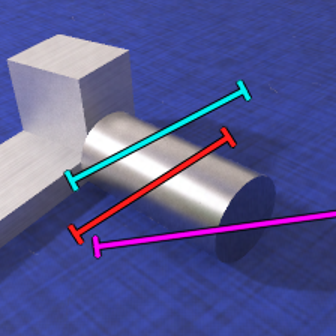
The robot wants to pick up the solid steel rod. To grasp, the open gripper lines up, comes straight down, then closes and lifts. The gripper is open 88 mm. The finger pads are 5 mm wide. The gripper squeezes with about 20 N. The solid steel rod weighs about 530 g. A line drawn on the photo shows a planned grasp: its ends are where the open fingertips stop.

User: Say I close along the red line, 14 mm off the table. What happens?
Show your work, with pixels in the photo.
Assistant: Open fingertips: [75, 234] and [228, 137]
Way in: clear.
The fingers overlap it by 20 mm from their tips.
Width at the pads: 34 mm
Once gripped, the pads press on it head-on.
Weight: about 530 g
Center of mass: [172, 181], 8 mm horizontally from the middle of where it's gripped
The pads can hold that.
Answer: It's held firmly, and lifts cleanly.
